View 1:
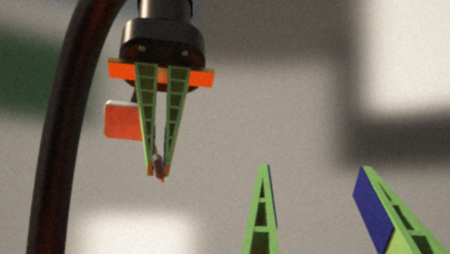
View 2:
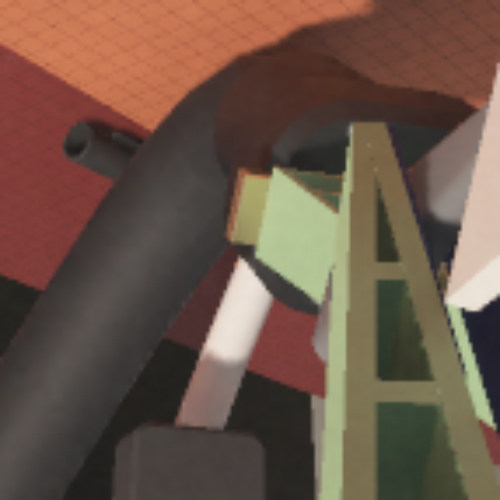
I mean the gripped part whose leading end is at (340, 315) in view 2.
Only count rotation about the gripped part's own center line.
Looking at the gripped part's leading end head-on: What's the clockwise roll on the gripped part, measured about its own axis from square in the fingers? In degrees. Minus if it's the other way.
-16
